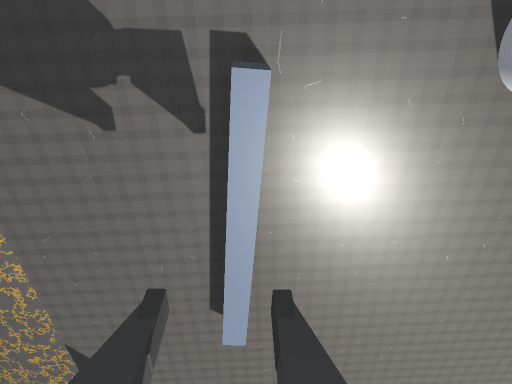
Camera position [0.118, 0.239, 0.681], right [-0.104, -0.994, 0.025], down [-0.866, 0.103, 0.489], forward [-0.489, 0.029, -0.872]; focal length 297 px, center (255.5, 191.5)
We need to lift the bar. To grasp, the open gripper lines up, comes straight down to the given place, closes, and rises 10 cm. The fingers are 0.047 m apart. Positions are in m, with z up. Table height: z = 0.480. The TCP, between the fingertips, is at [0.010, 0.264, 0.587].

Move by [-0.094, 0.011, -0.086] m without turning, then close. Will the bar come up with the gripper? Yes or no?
Yes

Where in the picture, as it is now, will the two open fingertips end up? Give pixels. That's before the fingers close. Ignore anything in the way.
[206, 295] and [260, 295]

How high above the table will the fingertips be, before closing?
0.020 m
